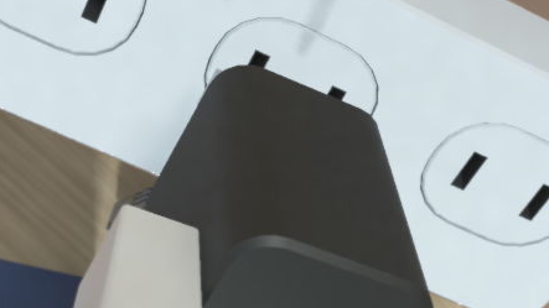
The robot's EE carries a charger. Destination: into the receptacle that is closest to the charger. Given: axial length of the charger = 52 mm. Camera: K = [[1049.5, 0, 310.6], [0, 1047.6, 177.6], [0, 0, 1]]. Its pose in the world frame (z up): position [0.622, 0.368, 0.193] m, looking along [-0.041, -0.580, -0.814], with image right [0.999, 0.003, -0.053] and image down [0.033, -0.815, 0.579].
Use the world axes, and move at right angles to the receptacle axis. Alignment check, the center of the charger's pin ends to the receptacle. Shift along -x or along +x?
+x
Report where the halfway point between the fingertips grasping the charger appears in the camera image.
[273, 304]
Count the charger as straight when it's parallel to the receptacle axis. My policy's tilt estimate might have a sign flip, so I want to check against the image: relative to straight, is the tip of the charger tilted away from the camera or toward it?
The tip is tilted away from the camera.
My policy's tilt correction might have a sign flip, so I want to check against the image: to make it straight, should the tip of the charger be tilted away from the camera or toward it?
The tip should be tilted toward the camera.
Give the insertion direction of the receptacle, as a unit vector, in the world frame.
[0.00, 0.00, -1.00]
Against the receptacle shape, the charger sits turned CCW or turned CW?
CW
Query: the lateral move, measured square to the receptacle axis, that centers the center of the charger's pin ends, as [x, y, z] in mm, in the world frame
[5.2, -1.9, 0.0]
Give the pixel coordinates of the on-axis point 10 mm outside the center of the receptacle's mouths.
[286, 125]
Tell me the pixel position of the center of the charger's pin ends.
[251, 102]
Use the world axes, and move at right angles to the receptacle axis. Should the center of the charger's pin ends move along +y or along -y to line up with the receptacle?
-y
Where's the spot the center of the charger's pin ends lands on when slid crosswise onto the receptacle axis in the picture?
[287, 115]
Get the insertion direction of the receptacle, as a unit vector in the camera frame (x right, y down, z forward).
[0.05, -0.58, 0.81]
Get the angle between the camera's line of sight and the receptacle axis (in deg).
31
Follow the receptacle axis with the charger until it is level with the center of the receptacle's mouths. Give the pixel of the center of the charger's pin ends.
[256, 77]
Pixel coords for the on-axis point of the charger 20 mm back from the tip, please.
[262, 182]
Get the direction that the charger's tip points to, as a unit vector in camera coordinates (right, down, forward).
[-0.11, -0.57, 0.81]
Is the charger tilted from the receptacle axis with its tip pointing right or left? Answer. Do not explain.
left
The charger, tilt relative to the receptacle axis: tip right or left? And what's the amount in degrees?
9 deg left
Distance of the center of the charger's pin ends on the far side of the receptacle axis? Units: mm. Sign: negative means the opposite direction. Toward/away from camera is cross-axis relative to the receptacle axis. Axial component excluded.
-1.1
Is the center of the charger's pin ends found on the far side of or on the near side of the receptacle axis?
near side
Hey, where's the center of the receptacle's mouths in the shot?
[291, 89]
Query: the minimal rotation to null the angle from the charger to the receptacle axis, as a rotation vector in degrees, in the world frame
[0, -10, 0]
